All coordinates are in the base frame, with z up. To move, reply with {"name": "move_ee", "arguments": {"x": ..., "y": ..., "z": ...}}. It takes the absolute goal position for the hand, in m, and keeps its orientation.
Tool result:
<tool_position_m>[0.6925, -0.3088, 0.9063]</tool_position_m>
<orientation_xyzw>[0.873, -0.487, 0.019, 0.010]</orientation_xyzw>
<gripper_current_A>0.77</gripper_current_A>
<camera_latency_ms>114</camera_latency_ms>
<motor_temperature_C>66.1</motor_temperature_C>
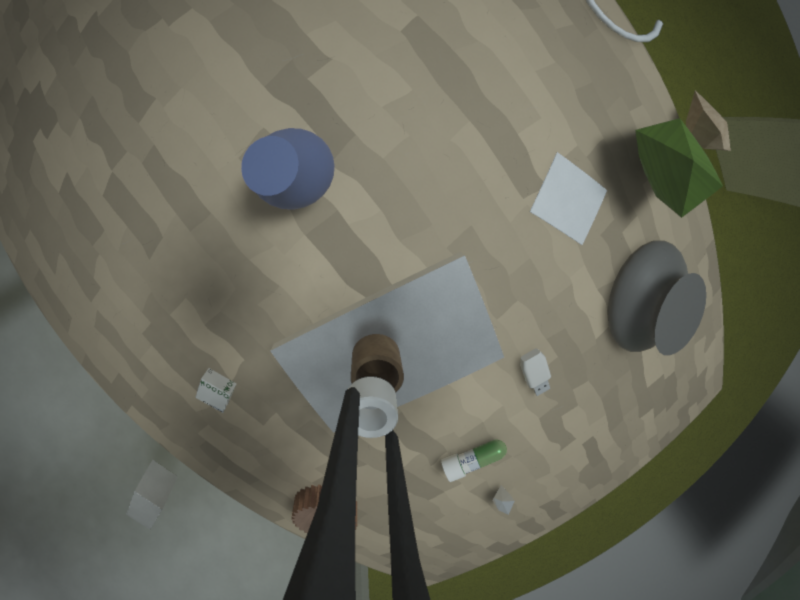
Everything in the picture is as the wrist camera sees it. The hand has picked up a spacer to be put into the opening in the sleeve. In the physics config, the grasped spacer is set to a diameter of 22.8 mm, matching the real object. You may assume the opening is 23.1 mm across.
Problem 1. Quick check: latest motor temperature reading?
66.1 C
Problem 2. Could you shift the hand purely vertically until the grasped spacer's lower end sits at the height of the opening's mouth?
{"name": "move_ee", "arguments": {"x": 0.6925, "y": -0.3088, "z": 0.8823}}
